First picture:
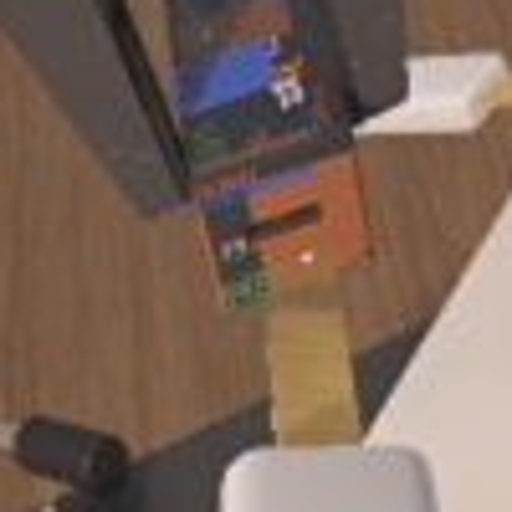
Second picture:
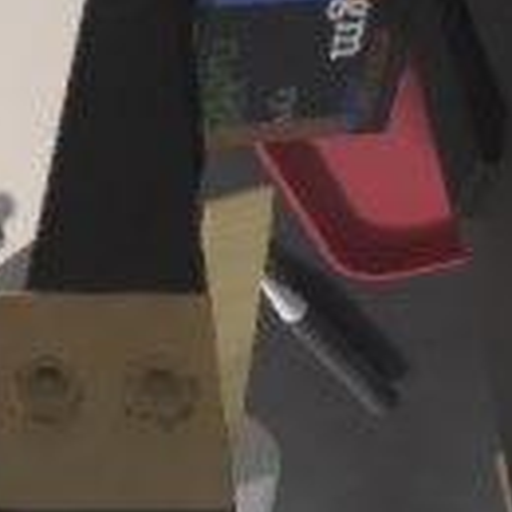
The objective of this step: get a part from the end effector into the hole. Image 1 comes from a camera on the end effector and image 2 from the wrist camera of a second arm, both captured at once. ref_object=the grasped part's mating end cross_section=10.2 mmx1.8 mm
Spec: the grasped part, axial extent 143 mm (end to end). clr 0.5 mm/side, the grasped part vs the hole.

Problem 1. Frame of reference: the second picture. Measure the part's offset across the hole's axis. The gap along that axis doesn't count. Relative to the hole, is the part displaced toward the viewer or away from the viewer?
Away from the viewer

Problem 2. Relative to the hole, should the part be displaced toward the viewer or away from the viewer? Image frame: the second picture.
Toward the viewer

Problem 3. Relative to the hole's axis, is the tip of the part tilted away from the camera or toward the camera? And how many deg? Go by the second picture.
7° away

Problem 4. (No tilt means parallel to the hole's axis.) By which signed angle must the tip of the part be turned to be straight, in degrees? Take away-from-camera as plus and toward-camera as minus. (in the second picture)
-7°

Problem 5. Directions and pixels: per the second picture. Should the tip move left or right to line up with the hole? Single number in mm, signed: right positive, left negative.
+0.6

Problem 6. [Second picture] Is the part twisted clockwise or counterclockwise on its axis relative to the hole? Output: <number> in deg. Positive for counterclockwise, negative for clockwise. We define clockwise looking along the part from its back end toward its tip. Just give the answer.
-16

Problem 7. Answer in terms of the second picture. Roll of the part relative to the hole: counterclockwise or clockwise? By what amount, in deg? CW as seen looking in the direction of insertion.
16° clockwise

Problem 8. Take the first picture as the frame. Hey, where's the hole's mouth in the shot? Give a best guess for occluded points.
(284, 225)

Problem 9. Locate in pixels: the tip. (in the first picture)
(303, 313)

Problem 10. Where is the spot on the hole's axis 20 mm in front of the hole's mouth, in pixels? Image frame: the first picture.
(297, 289)

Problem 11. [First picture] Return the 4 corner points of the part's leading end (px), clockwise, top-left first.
(267, 311), (338, 308), (338, 315), (267, 317)

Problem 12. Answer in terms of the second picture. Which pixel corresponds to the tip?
(240, 194)

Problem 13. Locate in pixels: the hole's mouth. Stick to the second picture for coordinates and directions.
(262, 82)

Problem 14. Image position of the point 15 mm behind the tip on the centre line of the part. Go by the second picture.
(230, 272)

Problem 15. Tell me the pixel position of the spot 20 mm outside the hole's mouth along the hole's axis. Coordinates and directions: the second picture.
(246, 188)

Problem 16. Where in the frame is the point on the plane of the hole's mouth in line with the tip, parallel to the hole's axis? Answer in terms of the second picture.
(258, 71)

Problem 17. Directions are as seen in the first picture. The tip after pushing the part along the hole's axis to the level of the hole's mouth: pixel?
(287, 237)
